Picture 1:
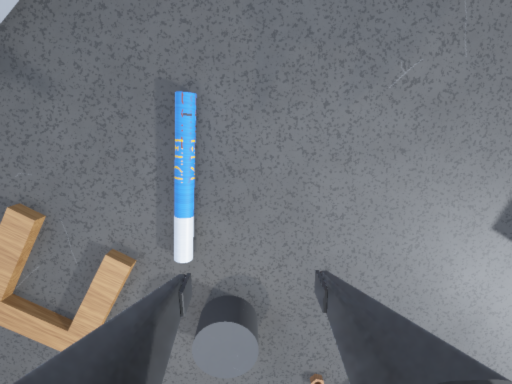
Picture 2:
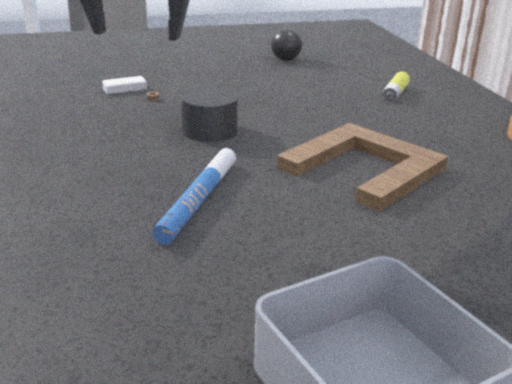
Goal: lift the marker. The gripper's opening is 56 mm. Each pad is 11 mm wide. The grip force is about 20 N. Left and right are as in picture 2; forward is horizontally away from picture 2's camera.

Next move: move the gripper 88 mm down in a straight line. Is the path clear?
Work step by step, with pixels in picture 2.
Path of the gripper's tip: (136, 36) to (143, 140)
Height above the table: 124 mm to 36 mm
Nothing is in the way.
Answer: Yes.
